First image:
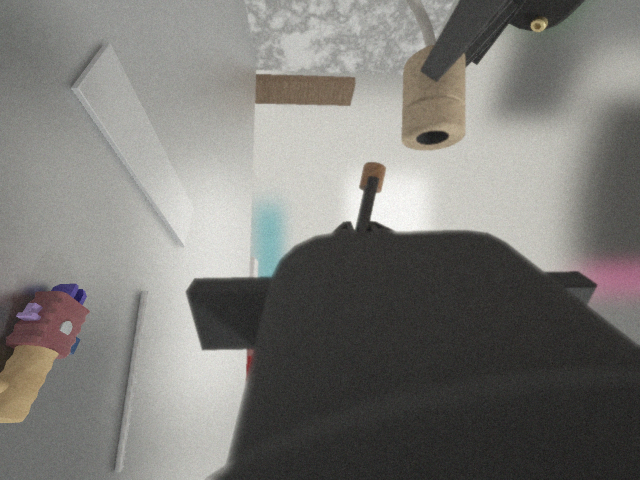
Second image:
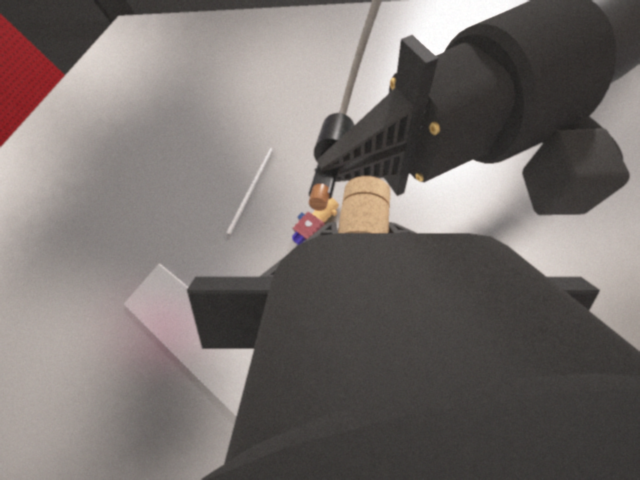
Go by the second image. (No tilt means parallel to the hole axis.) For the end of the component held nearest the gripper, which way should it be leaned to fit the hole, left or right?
left

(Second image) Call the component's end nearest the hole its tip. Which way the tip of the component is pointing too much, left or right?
It points too much to the left.

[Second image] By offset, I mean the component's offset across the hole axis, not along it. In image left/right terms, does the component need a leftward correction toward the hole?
No

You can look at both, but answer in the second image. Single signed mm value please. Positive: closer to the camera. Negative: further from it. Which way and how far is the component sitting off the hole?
-15.8

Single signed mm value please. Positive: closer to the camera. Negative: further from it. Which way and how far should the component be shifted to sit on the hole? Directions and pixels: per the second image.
15.8

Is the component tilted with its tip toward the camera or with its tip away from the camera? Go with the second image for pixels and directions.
It's tilted 9.7° with its tip toward the camera.
